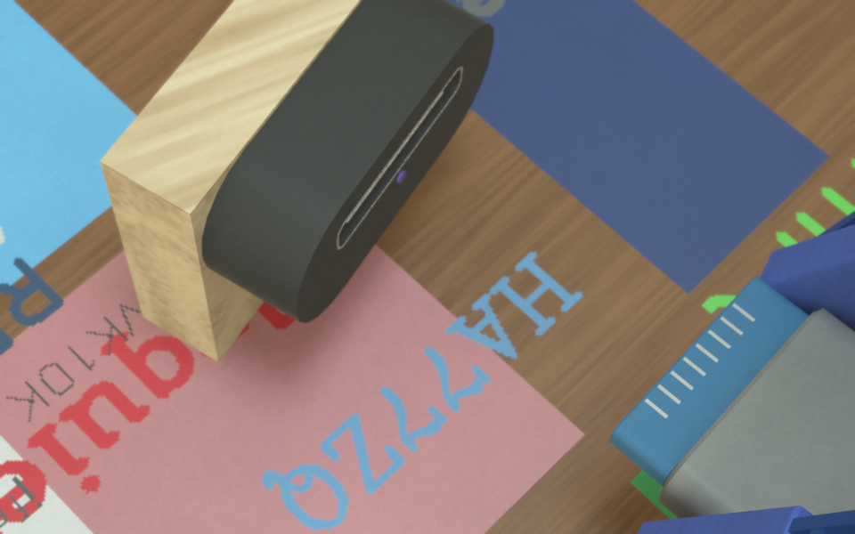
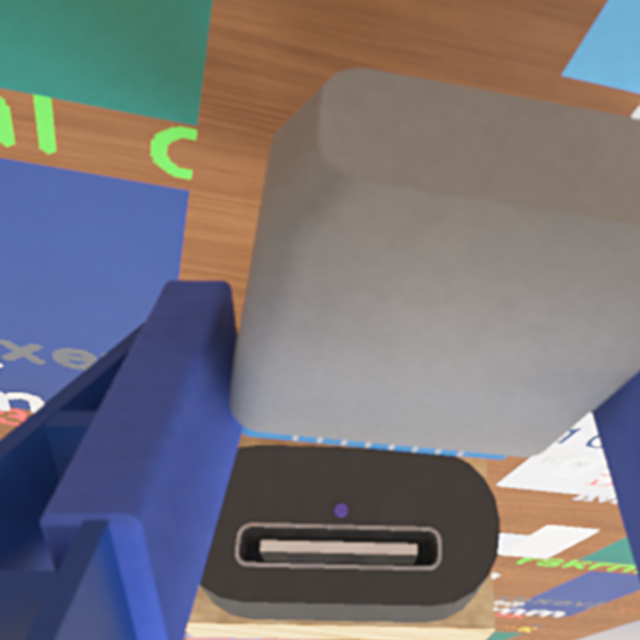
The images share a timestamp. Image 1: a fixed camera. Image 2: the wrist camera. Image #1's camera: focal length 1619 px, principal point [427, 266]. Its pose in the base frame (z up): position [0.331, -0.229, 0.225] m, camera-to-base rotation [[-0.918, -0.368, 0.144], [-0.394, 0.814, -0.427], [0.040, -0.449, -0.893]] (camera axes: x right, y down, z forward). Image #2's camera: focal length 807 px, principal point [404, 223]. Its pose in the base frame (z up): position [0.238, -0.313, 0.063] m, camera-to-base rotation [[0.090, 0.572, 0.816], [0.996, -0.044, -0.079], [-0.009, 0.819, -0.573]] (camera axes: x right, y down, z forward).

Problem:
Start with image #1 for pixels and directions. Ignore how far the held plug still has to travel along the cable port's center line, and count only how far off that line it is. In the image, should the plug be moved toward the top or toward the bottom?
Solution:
Top

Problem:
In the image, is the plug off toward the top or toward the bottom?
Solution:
Bottom

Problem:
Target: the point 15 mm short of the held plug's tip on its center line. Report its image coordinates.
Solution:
[774, 429]

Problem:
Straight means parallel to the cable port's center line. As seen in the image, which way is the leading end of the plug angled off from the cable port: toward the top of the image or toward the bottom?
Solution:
top

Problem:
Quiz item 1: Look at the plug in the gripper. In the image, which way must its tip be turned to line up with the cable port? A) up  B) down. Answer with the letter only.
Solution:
B

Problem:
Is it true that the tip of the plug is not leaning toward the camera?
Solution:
Yes

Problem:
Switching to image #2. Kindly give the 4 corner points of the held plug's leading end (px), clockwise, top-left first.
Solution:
[242, 392], [506, 419], [509, 461], [236, 436]

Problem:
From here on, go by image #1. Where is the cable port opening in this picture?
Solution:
[401, 156]

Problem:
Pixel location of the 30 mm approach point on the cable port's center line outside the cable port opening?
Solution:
[590, 261]

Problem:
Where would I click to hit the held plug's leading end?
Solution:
[683, 356]

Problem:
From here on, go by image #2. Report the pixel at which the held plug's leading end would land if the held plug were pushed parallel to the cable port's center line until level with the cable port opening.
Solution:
[368, 534]

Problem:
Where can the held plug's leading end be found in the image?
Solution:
[378, 427]

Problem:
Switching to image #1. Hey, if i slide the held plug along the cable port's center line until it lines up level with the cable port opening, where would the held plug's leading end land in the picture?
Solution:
[383, 187]

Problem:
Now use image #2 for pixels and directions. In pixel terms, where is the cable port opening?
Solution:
[339, 546]

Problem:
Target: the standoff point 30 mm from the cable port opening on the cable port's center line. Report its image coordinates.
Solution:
[337, 489]

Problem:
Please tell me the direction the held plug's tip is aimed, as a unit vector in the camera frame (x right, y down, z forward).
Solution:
[-0.24, 0.55, 0.80]

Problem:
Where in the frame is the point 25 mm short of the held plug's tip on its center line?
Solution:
[438, 328]

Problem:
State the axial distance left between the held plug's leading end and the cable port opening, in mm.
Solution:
47.1 mm
